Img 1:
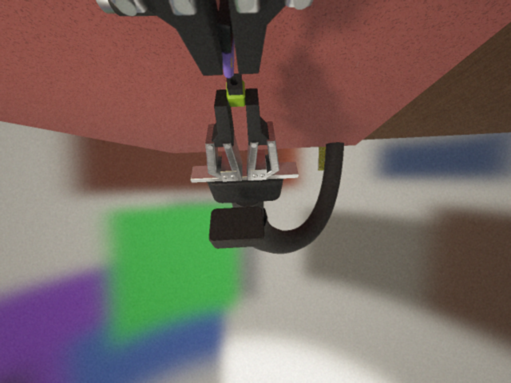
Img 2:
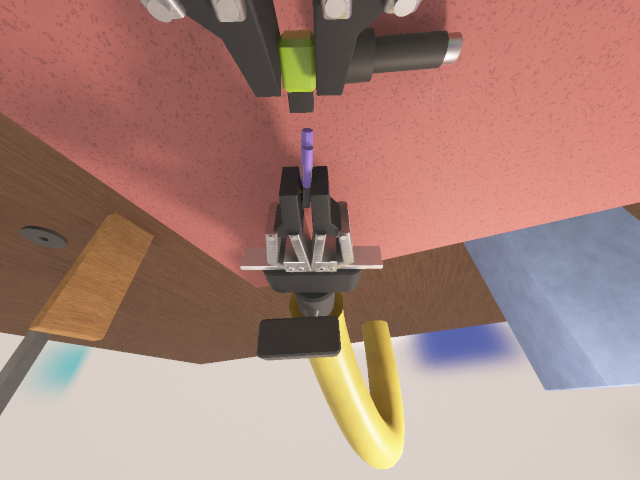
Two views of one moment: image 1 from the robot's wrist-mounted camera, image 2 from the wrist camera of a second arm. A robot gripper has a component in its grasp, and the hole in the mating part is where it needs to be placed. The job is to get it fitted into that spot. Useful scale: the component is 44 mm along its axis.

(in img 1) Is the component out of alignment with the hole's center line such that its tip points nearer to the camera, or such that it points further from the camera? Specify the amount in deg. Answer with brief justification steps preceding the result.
If it were straight, the component would be seen about 33° from end-on
It's seen about 25° from end-on
Its back end leans 33 - 25 = 8° nearer to the camera, so its tip points further from the camera
Final answer: 8° further
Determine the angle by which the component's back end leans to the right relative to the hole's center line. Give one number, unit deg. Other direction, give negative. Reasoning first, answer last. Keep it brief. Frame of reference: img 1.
Tip at [229, 72]
30 mm back along its center line: [227, 37]
If it were straight, that would be at [220, 28]
The difference has a component of 5.0 px to the right
At about 2.27 px/mm, that's 5.0 / 2.27 = 2.2 mm
Its back end leans asin(2.2 / 30) = 4° that way, so its tip points to the left
Final answer: 4
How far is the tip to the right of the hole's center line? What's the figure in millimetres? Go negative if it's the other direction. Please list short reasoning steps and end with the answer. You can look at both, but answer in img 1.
Tip at [229, 72], hole at [234, 81]
Gap along the axis ≈ 10.2 mm
Pushed straight in, it lands at [231, 82]
Its miss has a component of 2.8 px to the left
Scale that way ≈ 1.5 px/mm
Offset = 2.8 / 1.5 = 1.9 mm
Final answer: -1.9
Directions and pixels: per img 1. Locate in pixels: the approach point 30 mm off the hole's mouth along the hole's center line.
[227, 45]
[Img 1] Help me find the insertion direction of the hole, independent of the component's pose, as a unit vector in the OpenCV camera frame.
[-0.01, -0.02, 1.00]
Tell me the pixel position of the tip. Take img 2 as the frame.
[307, 130]
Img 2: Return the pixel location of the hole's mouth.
[302, 106]
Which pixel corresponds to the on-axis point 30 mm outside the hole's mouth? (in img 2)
[306, 164]
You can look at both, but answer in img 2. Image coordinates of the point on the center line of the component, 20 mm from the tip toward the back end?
[306, 167]
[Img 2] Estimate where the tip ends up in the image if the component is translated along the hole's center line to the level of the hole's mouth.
[306, 107]
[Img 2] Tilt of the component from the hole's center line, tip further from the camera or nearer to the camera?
further
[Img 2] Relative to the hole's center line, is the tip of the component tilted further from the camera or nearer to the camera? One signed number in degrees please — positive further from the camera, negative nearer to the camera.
7
